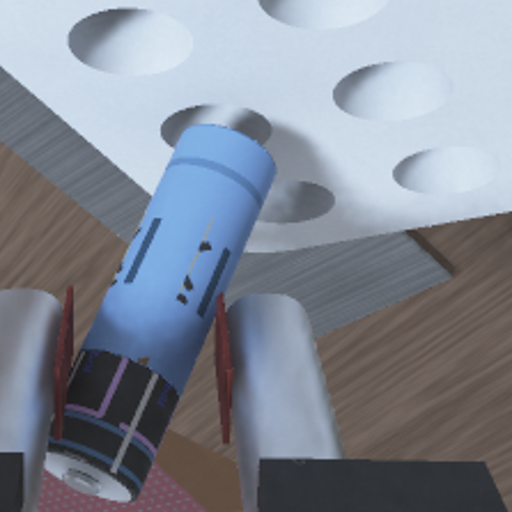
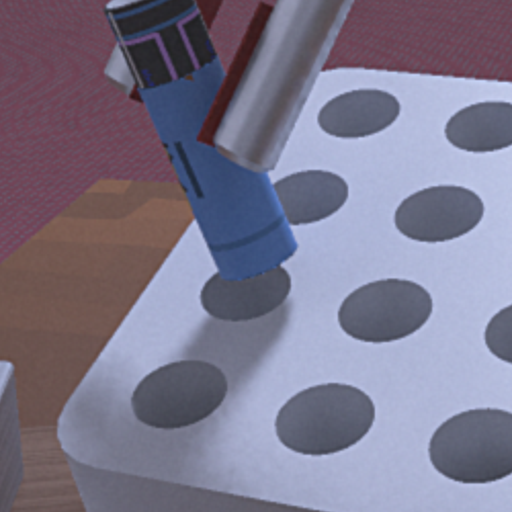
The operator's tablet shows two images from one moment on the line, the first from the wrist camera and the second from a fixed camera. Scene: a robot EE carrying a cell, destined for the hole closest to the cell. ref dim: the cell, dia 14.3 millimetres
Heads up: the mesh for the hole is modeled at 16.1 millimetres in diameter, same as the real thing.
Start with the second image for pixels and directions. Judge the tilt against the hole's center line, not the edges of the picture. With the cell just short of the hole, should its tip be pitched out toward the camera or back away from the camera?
Back away from the camera

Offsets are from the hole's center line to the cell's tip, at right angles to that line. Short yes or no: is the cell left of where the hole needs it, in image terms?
No

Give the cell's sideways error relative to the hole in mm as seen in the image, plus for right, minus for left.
+4 mm

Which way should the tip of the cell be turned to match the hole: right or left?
Left
